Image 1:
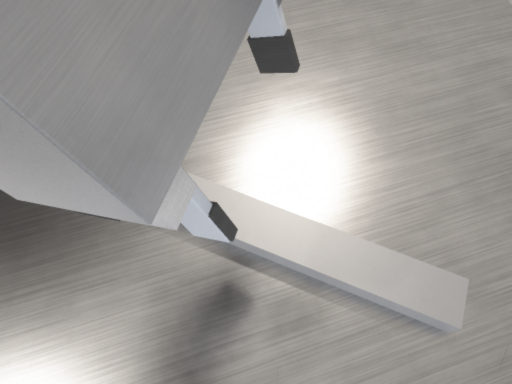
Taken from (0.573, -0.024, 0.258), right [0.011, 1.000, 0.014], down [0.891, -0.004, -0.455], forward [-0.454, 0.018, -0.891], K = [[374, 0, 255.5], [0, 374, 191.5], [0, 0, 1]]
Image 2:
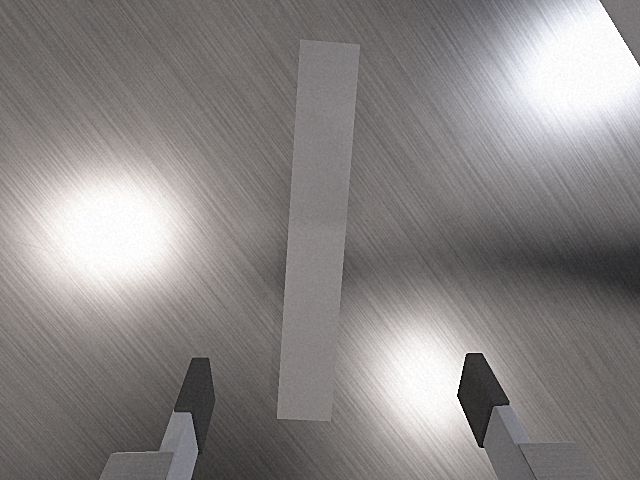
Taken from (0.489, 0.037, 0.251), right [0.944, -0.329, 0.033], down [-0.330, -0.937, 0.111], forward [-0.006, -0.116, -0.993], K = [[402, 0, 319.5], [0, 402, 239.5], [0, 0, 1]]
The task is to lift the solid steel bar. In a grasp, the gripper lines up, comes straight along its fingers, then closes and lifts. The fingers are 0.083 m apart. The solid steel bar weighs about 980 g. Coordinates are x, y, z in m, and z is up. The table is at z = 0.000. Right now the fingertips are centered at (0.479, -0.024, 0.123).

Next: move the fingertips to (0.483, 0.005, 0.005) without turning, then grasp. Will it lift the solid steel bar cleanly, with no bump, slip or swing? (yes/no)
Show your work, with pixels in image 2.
Open fingertips: (247, 247) and (381, 246)
Their height above the table: 0.005 m
Way in: clear.
The fingers overlap it by 0.016 m from their tips.
Width at the pads: 0.034 m
Once gripped, the pads press on it about 5° from head-on.
Weight: about 980 g
Center of mass: (316, 239)
The pads can hold that.
Answer: yes

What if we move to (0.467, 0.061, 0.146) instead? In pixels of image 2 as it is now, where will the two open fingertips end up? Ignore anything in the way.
(24, 134) and (355, 135)
